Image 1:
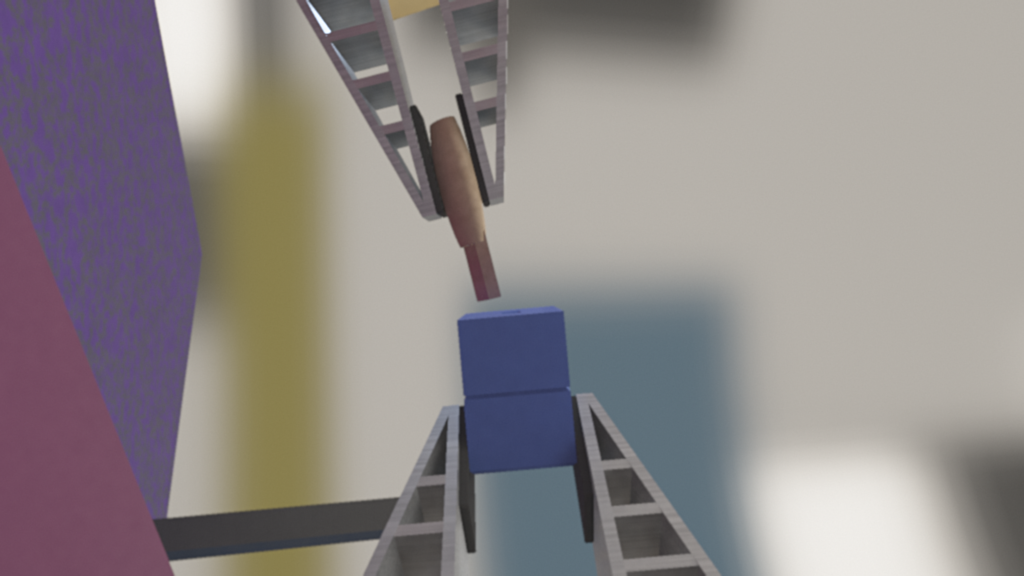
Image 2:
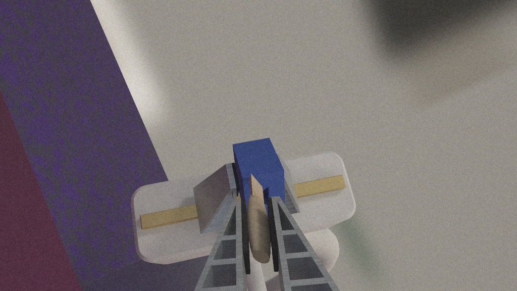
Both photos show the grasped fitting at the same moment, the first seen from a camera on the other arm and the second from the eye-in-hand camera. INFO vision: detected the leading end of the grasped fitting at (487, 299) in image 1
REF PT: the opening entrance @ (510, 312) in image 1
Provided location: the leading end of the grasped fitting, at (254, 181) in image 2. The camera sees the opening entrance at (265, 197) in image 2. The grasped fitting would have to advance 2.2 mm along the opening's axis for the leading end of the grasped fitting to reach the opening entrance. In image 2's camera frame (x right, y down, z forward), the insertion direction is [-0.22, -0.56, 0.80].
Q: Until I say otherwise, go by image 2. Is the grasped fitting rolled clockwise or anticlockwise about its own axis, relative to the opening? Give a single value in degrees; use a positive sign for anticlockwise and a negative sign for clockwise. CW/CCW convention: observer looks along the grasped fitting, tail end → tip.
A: 28
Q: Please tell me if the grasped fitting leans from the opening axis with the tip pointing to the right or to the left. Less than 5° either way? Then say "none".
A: right
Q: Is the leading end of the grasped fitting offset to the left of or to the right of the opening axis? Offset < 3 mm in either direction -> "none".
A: none
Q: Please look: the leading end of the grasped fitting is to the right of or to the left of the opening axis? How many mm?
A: 2 mm left
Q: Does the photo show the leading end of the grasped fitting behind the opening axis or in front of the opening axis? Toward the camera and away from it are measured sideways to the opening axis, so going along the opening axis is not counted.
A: in front
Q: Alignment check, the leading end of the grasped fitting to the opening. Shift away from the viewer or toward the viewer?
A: away
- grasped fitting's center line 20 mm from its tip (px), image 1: (460, 195)
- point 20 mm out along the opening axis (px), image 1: (499, 195)
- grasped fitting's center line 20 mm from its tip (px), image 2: (258, 221)
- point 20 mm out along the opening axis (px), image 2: (278, 235)
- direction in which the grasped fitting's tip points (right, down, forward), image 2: [-0.06, -0.60, 0.80]
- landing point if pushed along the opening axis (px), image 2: (253, 177)
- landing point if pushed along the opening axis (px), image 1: (488, 311)
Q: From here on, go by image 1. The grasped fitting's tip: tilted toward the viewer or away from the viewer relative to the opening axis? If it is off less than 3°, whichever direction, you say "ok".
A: ok
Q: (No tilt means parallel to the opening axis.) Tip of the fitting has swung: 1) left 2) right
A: 2
